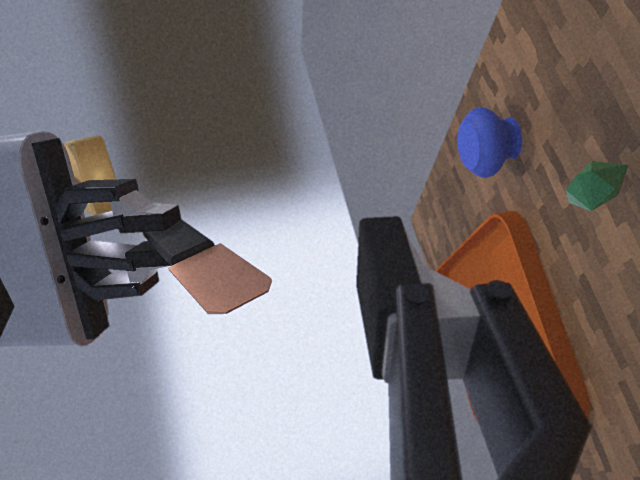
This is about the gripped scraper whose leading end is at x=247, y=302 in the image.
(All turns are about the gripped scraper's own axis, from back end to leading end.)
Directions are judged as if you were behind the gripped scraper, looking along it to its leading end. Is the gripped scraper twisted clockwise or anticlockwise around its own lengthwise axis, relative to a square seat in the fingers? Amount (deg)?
Clockwise, 11°
